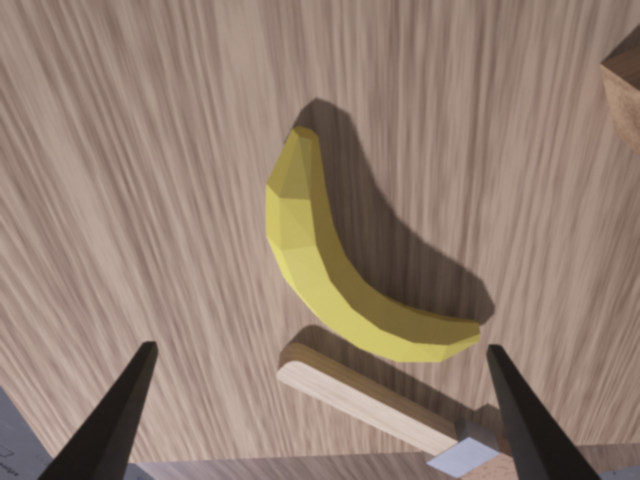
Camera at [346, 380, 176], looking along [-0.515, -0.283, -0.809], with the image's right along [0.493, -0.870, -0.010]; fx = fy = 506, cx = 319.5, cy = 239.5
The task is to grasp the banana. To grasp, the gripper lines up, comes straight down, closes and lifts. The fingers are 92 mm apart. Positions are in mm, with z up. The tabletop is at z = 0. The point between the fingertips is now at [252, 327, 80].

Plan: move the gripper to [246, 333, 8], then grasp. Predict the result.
It's held firmly, and lifts cleanly.
